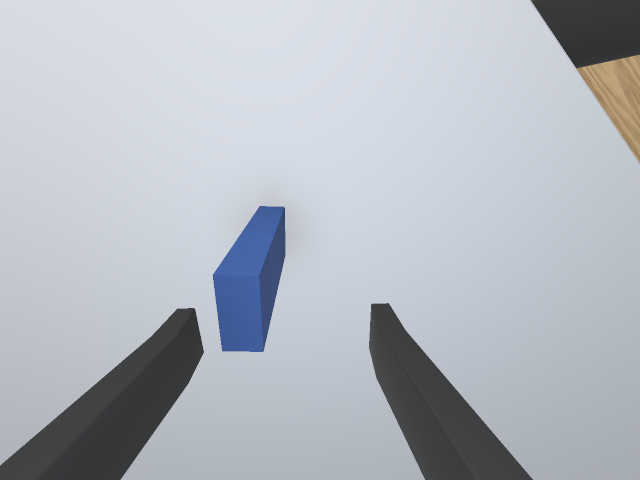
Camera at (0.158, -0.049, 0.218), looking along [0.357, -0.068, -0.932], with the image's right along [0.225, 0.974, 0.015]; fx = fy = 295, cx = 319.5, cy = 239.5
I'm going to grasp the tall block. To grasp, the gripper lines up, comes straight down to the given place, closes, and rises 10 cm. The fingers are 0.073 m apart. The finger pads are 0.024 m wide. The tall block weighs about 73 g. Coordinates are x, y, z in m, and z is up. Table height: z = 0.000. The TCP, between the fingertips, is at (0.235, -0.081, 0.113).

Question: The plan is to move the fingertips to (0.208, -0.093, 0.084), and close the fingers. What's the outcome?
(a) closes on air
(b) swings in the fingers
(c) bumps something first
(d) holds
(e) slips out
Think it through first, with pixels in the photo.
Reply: Open fingertips: (177, 254) and (326, 250)
Their height above the table: 0.084 m
Way in: clear.
The fingers overlap it by 0.026 m from their tips.
Width at the pads: 0.019 m
Once gripped, the pads press on it head-on.
Weight: about 73 g
Center of mass: (261, 261), 0.015 m horizontally from the middle of where it's gripped
The pads can hold that.
Answer: d
